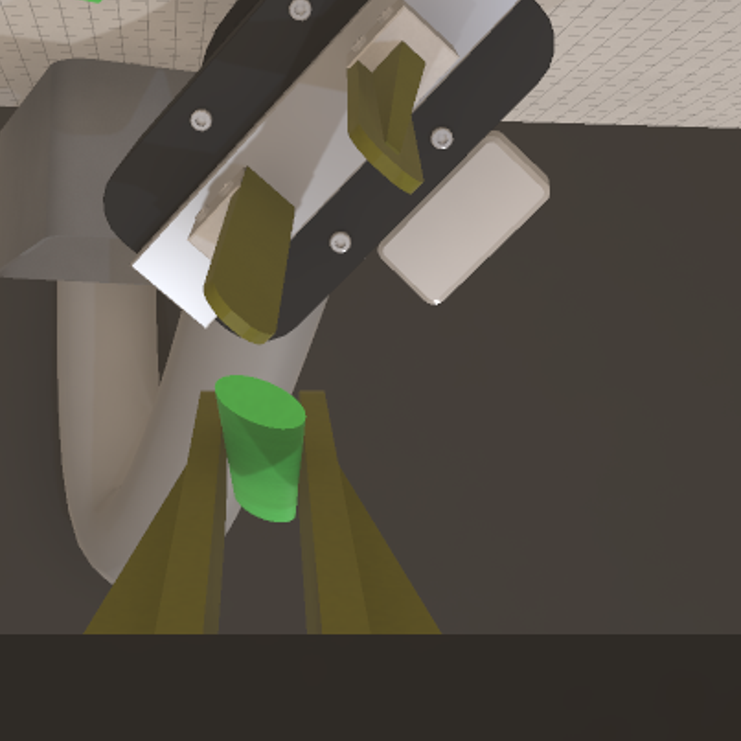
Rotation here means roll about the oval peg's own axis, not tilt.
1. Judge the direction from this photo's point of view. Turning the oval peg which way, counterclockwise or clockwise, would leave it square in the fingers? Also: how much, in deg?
Counterclockwise, 23°
